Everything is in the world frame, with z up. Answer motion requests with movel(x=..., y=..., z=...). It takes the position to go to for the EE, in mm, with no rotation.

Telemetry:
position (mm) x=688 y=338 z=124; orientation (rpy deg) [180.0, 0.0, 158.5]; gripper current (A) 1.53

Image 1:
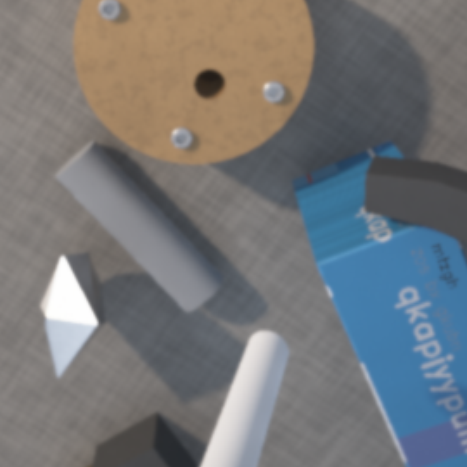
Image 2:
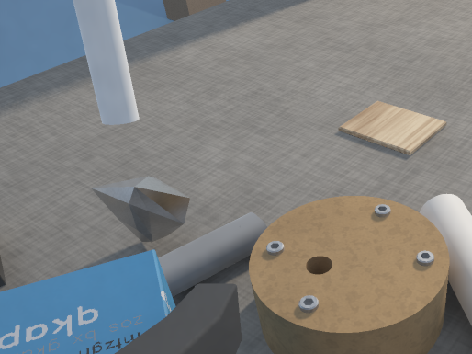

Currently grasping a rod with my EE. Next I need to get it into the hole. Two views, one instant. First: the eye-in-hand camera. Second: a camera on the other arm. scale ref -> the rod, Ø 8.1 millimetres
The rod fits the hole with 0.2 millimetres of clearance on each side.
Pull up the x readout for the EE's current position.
688
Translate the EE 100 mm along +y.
movel(x=688, y=438, z=124)
